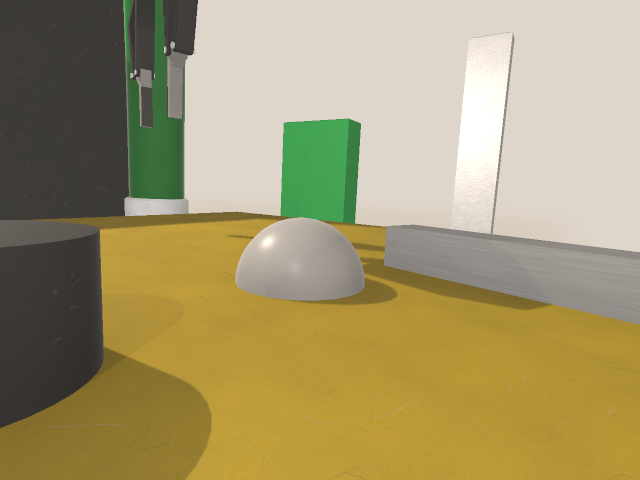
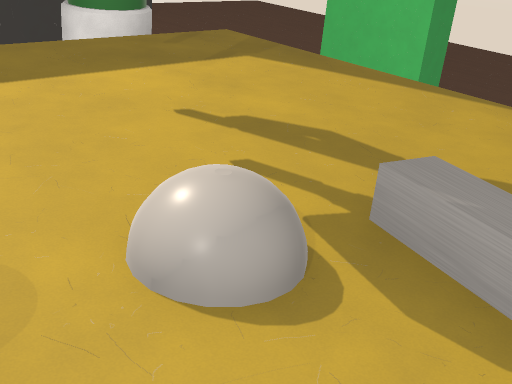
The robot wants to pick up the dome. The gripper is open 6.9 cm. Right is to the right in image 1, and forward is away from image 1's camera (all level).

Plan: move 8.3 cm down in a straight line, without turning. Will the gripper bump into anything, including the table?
No.
